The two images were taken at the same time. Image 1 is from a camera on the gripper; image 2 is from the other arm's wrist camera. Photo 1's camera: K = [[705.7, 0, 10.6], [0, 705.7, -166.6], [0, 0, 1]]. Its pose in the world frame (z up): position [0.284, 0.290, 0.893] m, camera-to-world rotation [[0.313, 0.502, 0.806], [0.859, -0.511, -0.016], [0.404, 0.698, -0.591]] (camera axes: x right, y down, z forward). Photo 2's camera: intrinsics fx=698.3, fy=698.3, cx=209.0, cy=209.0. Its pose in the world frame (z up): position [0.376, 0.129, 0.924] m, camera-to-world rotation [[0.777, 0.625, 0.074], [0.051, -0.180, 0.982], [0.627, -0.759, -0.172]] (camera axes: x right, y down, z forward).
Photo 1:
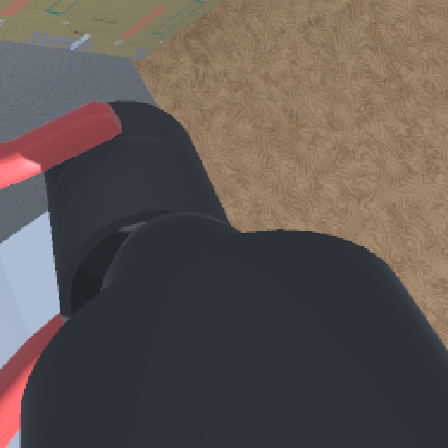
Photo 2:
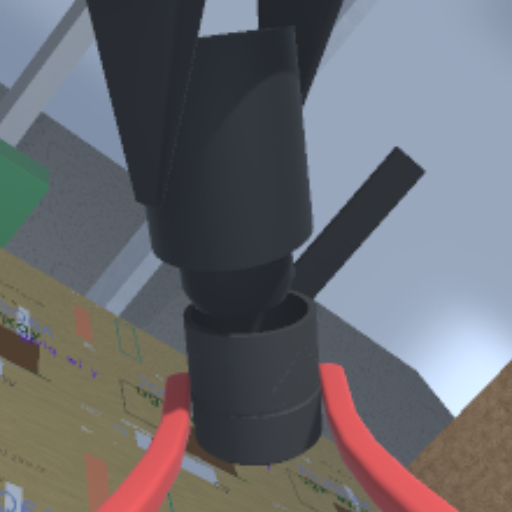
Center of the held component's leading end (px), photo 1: (183, 275)
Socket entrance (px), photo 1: (156, 296)
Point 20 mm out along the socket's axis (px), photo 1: (196, 438)
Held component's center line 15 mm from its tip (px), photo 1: (211, 371)
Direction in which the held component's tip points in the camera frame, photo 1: [0.01, -0.16, 0.99]
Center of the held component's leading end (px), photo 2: (240, 297)
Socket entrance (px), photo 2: (249, 309)
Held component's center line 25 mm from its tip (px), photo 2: (226, 187)
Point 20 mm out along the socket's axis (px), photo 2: (242, 218)
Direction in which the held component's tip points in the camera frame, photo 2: [0.13, 0.96, 0.25]
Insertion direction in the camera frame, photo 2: [0.08, 0.97, 0.23]
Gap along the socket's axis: 1.0 mm
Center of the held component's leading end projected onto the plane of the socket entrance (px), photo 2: (240, 301)
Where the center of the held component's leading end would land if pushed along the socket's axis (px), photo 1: (181, 270)
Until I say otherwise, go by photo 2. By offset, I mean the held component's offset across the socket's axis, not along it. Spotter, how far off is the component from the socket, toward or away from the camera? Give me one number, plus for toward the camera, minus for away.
-5.1 mm
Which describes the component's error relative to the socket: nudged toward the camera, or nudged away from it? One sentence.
It's nudged away from the camera.
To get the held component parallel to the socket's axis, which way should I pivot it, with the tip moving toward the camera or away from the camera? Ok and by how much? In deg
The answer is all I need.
1° toward
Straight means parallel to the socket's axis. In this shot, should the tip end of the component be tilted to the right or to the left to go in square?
It should be tilted to the left.
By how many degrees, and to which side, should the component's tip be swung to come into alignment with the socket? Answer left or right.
3 degrees, left
